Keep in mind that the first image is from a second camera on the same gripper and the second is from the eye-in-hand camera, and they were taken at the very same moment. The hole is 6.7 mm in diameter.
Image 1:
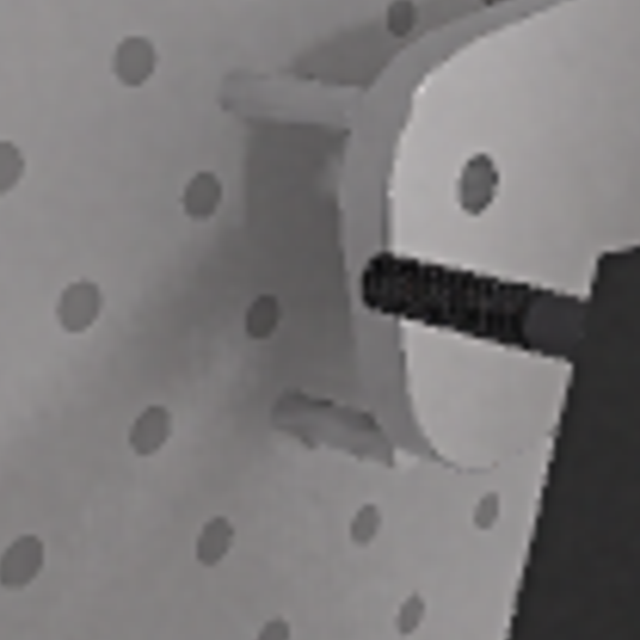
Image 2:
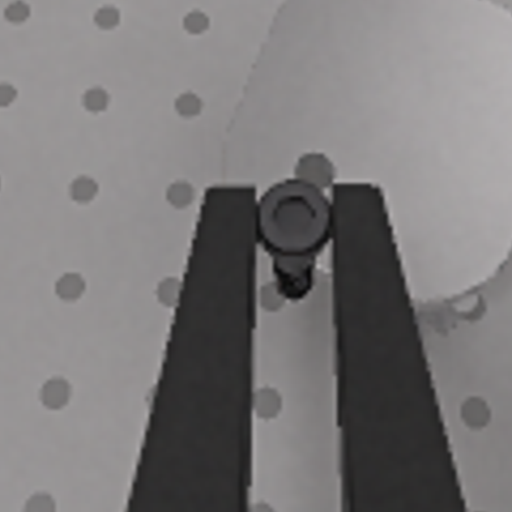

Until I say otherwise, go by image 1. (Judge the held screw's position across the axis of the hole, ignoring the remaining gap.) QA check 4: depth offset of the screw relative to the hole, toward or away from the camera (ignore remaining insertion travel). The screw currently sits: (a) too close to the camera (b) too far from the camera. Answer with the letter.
a
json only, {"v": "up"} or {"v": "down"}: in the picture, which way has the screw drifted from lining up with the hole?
{"v": "down"}
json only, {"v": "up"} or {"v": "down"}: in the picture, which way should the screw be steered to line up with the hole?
{"v": "up"}
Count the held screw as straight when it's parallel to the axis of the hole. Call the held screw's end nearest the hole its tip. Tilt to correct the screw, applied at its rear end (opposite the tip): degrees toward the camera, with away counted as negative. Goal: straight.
-4°
